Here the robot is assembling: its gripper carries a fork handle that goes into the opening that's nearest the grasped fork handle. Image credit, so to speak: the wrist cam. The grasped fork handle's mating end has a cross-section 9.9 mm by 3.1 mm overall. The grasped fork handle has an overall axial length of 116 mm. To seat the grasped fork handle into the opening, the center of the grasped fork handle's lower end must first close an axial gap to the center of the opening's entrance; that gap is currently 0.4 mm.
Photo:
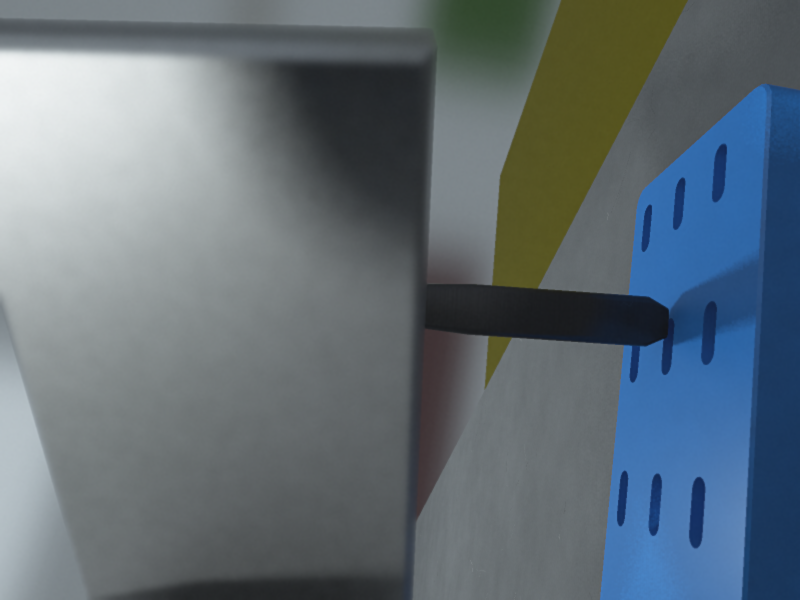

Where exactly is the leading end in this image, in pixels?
(666, 322)

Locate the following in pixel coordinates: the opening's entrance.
(667, 346)

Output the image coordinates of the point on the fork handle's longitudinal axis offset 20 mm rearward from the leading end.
(565, 315)

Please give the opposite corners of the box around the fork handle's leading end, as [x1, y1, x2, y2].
[663, 307, 669, 338]

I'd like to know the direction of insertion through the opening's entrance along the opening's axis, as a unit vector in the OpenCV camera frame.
[0.98, 0.17, 0.02]

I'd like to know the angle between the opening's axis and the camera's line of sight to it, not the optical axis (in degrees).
67

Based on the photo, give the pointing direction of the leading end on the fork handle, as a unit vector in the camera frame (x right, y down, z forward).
[1.00, 0.07, 0.04]

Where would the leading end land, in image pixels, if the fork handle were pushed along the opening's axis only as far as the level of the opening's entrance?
(668, 323)

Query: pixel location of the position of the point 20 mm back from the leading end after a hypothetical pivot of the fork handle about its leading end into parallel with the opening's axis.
(566, 305)

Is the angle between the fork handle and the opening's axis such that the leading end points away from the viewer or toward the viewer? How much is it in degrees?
1 degree away

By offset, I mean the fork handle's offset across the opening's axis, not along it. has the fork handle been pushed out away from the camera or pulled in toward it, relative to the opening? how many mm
pushed out away from the camera, 1.6 mm

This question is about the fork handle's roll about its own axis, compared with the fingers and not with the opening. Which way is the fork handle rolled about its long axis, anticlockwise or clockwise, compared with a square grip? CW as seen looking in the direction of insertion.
anticlockwise

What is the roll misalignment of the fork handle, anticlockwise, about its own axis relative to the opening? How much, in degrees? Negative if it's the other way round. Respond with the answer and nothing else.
-10
